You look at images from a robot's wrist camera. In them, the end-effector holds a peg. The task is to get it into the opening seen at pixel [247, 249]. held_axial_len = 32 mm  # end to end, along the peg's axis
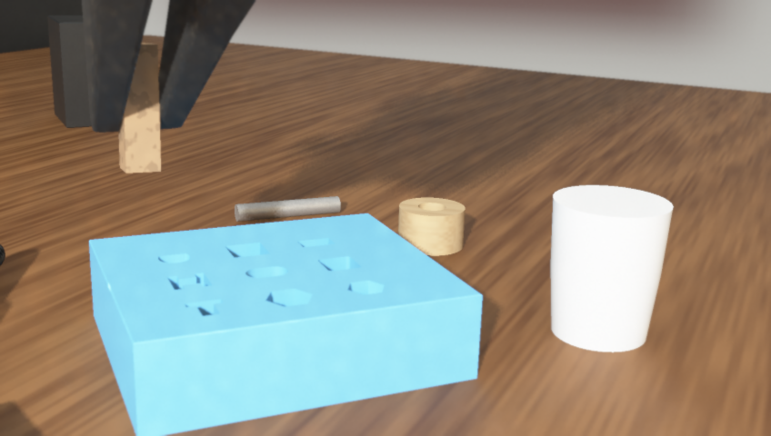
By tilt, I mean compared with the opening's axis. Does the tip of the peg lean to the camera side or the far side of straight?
It leans to the camera side, by 4.6°.
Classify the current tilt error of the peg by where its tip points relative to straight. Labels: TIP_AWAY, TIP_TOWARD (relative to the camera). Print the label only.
TIP_TOWARD
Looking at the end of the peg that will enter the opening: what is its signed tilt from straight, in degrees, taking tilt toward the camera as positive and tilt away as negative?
4.6°
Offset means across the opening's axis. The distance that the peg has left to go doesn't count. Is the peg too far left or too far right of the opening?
left
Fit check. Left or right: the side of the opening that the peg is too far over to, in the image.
Left
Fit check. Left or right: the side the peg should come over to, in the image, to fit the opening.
Right
